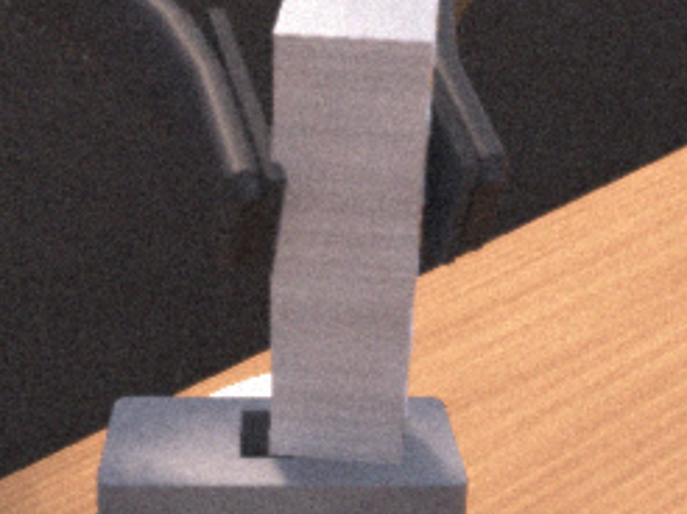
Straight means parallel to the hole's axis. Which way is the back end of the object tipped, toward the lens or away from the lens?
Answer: Toward the lens

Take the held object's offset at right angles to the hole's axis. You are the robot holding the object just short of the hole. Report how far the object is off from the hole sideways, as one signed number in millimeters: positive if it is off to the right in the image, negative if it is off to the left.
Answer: +3.7 mm

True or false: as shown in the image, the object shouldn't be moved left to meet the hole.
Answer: False

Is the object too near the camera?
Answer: Yes

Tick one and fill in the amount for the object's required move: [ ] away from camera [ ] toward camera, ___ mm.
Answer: Away from camera, 2.2 mm

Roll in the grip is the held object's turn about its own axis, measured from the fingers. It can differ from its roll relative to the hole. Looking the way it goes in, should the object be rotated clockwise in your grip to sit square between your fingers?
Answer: No

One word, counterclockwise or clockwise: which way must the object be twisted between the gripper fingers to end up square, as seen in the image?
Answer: counterclockwise

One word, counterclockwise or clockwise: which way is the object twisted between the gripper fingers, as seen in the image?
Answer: clockwise

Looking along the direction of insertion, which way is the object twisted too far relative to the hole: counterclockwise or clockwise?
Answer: clockwise
